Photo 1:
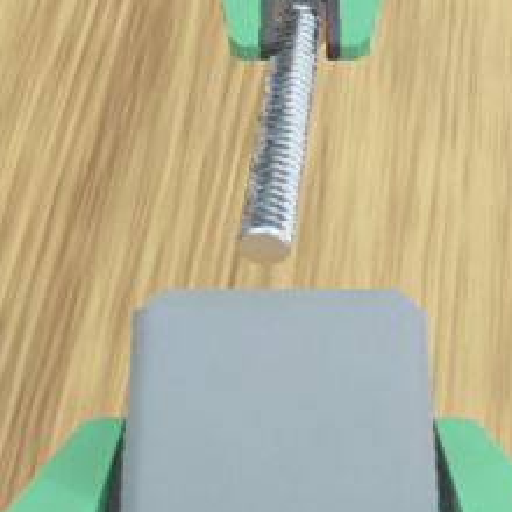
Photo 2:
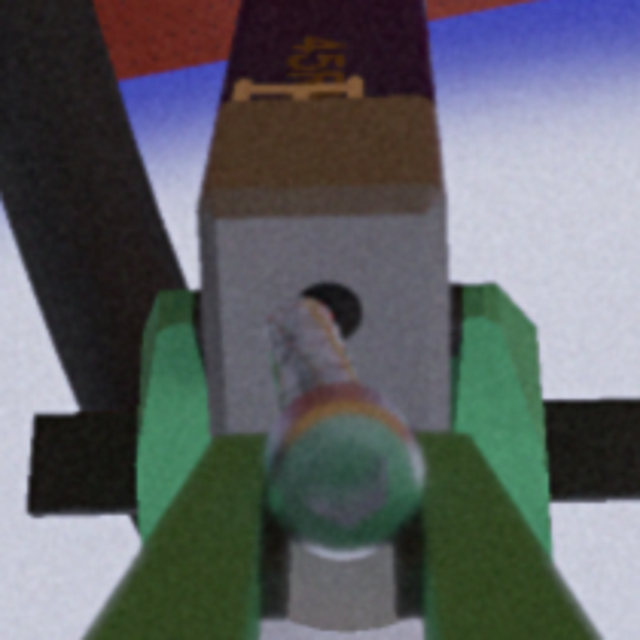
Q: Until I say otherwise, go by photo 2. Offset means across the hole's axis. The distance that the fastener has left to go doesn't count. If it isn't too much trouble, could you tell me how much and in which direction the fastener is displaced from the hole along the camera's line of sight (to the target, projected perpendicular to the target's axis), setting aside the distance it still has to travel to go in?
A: 5.6 mm toward the camera

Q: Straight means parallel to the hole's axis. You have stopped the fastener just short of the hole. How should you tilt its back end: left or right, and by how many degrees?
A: Left, 4.9°

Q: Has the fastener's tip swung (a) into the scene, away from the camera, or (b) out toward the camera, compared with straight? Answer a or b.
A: a

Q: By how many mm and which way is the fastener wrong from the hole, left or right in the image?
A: 2.4 mm left

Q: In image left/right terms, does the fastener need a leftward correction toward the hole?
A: No

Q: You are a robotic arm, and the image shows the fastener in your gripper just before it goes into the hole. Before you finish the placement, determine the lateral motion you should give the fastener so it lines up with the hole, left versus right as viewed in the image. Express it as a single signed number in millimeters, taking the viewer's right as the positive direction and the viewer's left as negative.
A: +2.4 mm
